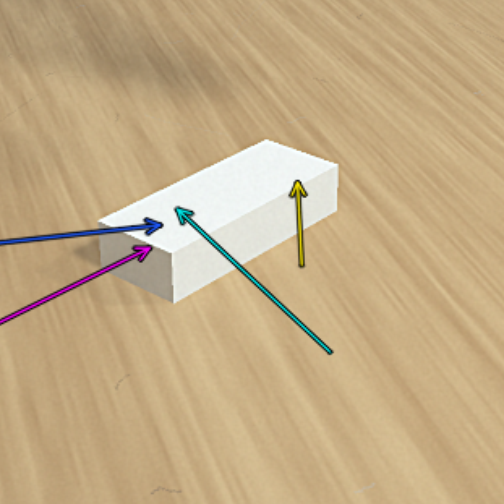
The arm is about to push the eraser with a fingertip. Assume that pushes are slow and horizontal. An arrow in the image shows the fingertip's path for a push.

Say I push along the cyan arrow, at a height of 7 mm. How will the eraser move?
It slides, and turns clockwise by about 60° (seen from above).
